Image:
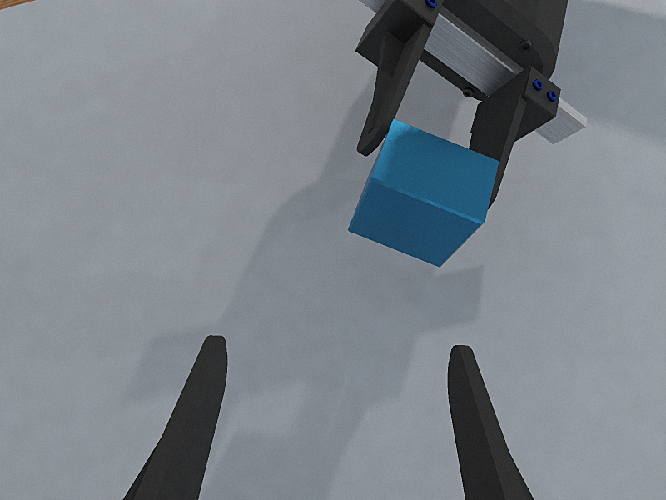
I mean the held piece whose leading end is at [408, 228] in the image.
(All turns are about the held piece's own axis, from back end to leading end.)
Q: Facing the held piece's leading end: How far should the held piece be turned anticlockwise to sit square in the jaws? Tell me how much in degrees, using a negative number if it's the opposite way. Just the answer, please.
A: -17
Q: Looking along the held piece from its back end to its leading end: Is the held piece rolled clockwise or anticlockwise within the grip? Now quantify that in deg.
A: clockwise, 17°
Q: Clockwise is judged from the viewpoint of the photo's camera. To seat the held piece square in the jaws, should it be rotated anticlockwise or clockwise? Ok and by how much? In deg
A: clockwise, 17°
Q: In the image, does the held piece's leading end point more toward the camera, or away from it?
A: toward
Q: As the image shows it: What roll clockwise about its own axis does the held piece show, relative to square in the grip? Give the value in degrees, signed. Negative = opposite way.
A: -17
